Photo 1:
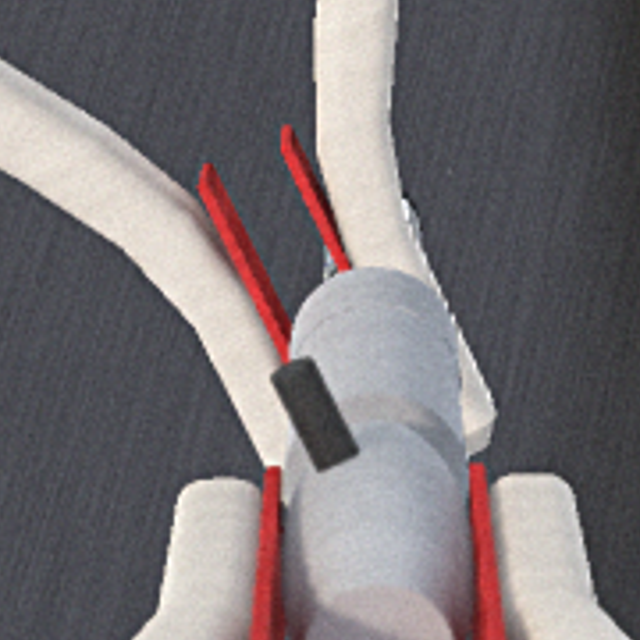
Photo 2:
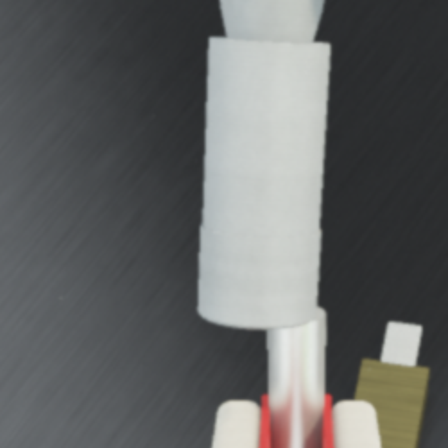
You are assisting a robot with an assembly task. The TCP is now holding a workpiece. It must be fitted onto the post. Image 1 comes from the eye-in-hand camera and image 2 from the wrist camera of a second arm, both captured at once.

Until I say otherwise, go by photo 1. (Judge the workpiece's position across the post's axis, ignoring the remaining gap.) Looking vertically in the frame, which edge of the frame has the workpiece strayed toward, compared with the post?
The top edge

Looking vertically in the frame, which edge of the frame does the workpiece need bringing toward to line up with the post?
The bottom edge

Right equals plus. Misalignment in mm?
-1.0 mm

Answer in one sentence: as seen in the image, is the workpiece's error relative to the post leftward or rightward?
Its error is leftward.

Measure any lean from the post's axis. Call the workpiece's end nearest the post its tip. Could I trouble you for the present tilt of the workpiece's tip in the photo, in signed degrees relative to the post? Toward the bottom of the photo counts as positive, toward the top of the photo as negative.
-7°
